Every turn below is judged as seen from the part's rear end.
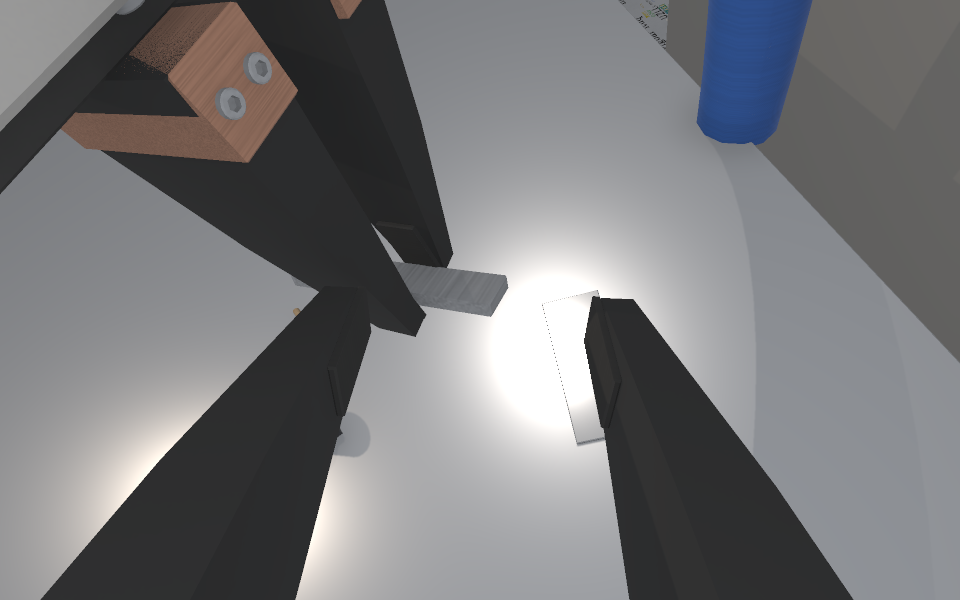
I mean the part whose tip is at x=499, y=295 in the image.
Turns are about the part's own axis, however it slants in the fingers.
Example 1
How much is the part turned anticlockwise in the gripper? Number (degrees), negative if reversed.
+21
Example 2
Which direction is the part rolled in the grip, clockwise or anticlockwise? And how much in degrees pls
21° anticlockwise
